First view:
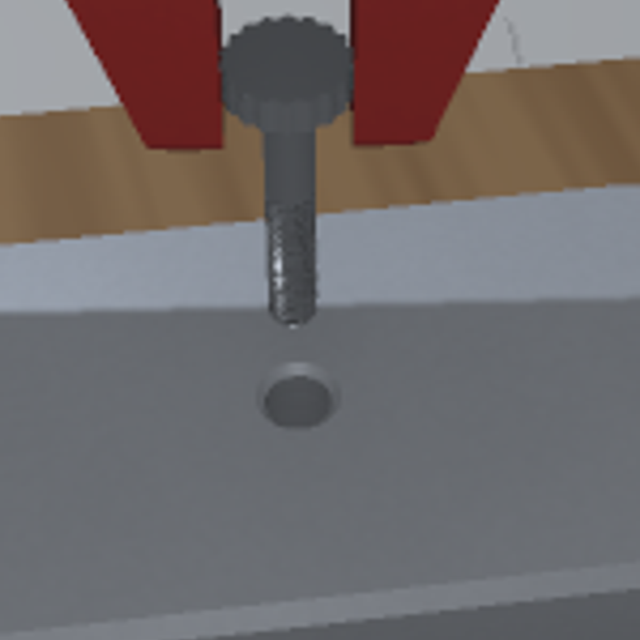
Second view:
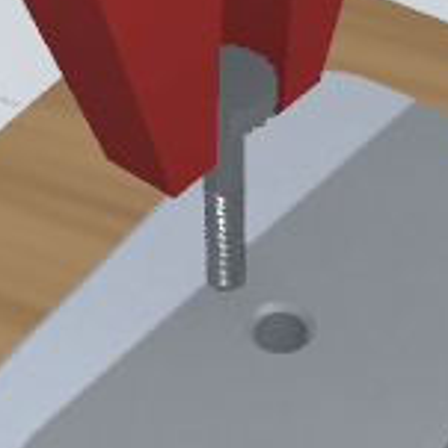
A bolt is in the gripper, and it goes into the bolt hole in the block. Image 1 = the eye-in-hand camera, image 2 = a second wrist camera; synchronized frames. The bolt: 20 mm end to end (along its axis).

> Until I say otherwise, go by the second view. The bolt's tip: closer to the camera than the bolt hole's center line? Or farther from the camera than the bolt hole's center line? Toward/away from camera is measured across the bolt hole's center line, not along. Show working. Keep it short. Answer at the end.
The second view: bottom at (226, 279), bolt hole at (281, 327)
The first view: bottom at (293, 309), bolt hole at (298, 395)
Let g be the gap along the axis, d the offset away from the second view's camera, and s the offset to the right in the second view
s ≈ -4.1 mm
In the second view it looks 3.5 mm out along the axis: 0.65 g + 0.76 d + 0.02 s = 3.5
In the first view it looks -0.2 mm across the axis (right is positive): 0.77 d + 0.64 s = -0.2
Solving: g = 1.8 mm, d = 3.1 mm
Final answer: farther
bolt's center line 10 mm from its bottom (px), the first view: (290, 191)
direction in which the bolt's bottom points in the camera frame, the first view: [0.01, 0.66, 0.75]
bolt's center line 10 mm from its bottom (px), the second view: (224, 183)
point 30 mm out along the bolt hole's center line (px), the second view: (288, 5)
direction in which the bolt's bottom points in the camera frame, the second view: [0.01, 0.66, 0.75]
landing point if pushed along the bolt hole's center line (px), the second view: (226, 296)
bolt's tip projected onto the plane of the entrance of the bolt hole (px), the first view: (293, 331)
